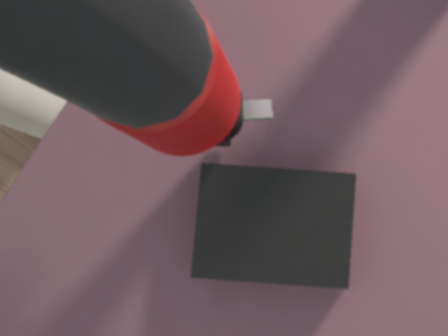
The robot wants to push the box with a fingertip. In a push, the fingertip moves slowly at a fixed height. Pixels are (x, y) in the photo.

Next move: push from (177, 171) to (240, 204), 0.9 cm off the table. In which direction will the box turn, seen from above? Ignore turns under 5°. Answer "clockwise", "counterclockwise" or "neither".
neither

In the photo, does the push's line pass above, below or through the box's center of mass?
Through it

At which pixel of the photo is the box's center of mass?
(275, 225)
